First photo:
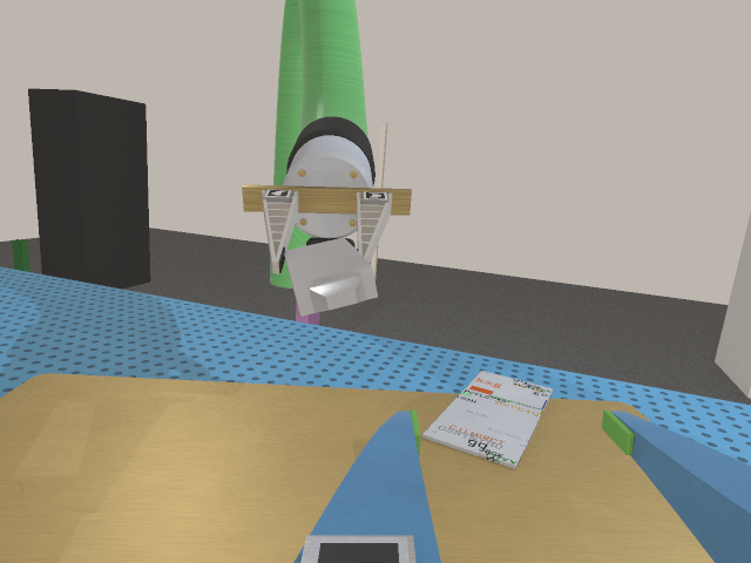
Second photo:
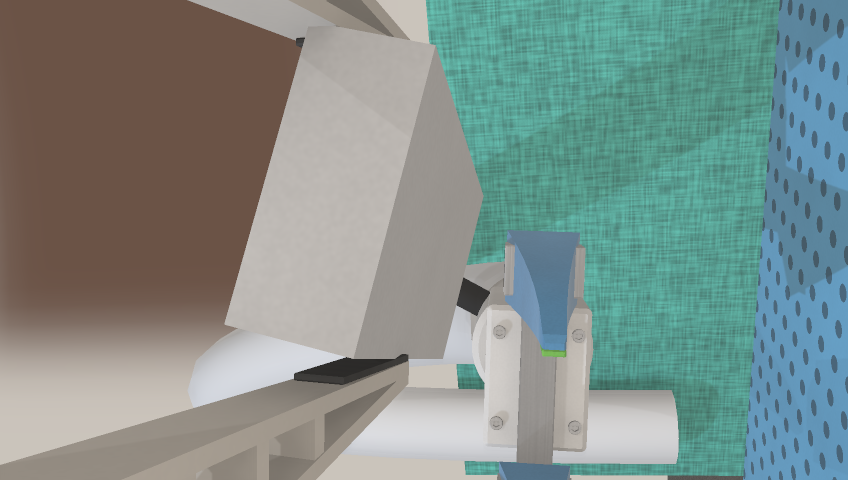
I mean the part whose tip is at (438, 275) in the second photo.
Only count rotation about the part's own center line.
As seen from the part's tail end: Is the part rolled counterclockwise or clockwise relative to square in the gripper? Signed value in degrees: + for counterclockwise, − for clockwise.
-13
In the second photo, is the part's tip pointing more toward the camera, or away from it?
Away
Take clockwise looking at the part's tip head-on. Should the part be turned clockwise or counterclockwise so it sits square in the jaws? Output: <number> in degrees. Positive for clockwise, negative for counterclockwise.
13
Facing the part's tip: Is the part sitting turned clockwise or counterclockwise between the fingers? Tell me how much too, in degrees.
Counterclockwise, 13 degrees
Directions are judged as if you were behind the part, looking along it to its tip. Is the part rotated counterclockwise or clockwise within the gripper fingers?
Clockwise
